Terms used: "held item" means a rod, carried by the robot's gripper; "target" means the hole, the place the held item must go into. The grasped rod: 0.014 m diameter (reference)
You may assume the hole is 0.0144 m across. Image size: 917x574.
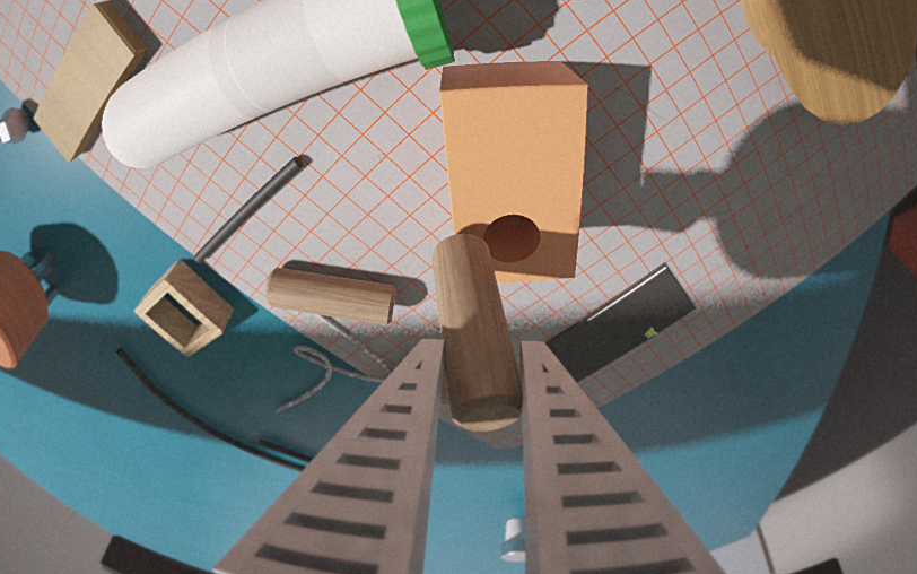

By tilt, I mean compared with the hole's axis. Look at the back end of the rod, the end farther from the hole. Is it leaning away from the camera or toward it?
Away
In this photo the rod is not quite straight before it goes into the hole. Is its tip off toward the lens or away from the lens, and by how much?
Toward the lens, 9.3°
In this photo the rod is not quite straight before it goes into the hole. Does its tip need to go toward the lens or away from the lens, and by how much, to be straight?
Away from the lens, 9.3°
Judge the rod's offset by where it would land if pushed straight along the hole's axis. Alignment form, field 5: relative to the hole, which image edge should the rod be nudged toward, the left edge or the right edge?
Right edge
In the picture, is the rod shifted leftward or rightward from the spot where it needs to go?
It's shifted leftward.
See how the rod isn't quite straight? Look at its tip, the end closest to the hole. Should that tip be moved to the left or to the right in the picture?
Right
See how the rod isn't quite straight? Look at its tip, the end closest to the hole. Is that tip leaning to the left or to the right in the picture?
Left
